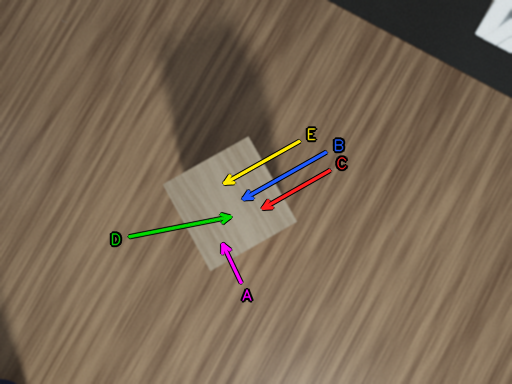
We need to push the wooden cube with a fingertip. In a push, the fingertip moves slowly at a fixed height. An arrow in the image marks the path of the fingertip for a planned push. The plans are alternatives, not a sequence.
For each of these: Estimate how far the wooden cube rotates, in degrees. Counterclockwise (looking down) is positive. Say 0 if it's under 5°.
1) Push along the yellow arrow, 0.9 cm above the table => 37
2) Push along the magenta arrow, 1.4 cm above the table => -28
